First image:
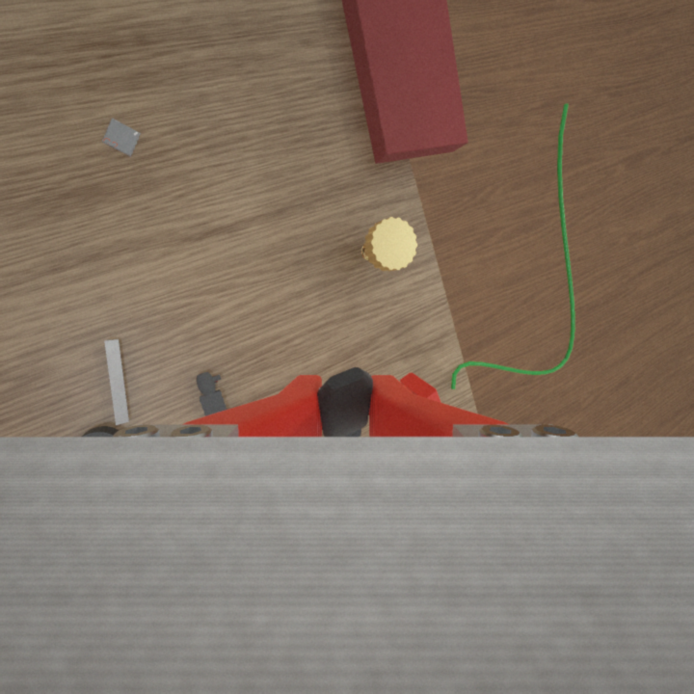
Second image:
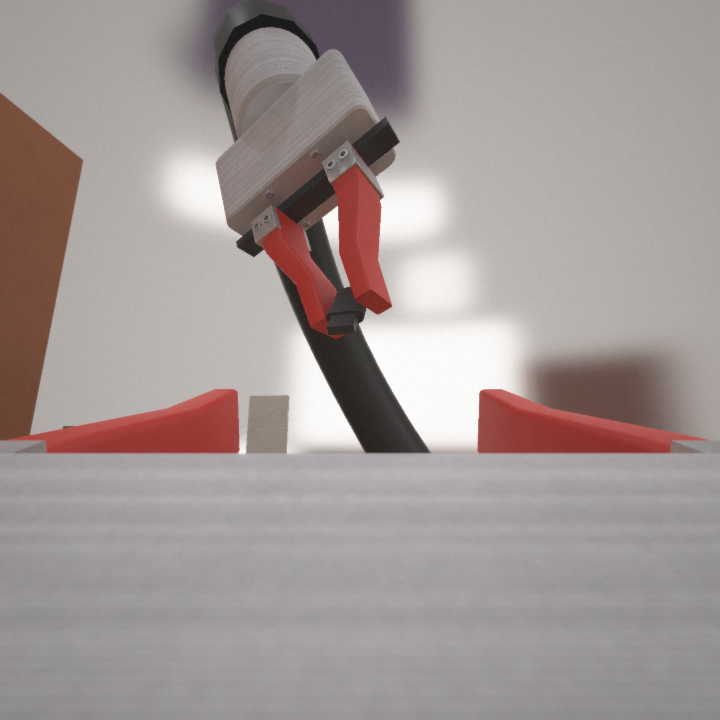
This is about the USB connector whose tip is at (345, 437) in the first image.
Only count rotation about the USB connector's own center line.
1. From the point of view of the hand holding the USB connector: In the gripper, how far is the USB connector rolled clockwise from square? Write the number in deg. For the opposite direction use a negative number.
-25
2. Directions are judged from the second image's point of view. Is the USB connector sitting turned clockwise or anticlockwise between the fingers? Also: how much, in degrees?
25° clockwise
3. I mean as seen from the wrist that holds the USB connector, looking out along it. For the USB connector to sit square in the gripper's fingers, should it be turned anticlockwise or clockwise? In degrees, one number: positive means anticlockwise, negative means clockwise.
-25
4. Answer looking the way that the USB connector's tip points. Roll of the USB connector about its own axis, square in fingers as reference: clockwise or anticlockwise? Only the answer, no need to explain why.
Anticlockwise
